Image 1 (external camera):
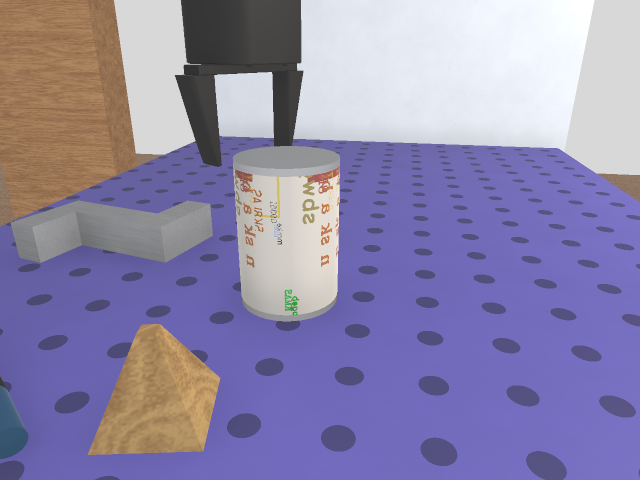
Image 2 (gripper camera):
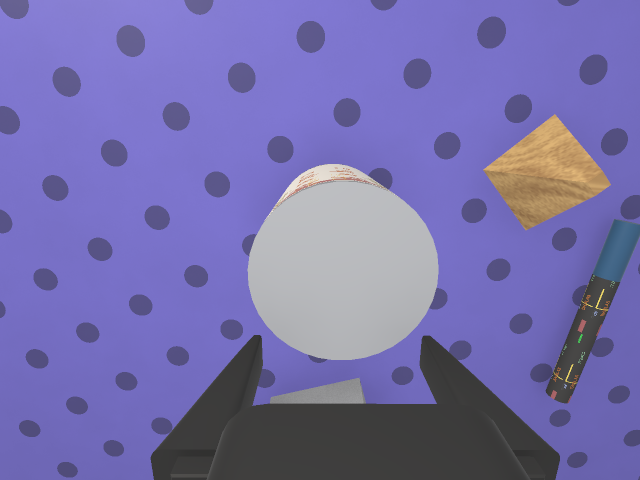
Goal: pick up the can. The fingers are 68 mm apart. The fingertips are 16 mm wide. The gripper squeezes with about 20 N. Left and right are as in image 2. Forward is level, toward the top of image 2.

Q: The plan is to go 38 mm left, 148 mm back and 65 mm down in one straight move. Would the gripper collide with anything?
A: No
